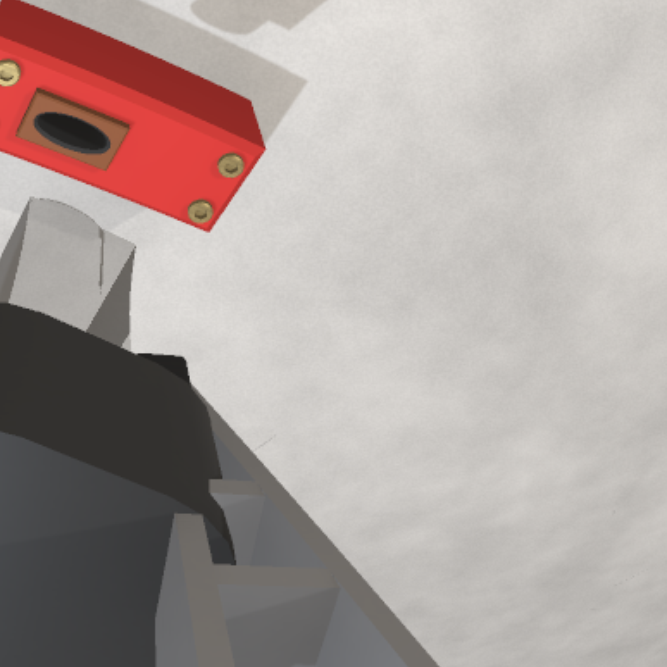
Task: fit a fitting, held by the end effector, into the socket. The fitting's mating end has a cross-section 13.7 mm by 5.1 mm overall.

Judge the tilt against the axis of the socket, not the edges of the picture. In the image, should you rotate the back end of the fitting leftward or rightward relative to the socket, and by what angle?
Rightward, 1.9°
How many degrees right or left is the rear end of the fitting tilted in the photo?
1.9° left.
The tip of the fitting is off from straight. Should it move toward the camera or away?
toward
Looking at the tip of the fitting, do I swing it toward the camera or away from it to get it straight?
Toward
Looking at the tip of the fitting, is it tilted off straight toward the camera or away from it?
Away
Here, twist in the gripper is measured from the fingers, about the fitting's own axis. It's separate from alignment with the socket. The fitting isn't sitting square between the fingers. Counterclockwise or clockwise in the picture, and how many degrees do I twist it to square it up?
Counterclockwise, 22.5°
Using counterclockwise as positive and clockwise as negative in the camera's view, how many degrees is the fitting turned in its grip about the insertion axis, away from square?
-22.5°
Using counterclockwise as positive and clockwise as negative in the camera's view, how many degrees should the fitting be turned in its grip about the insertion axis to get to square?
+22.5°
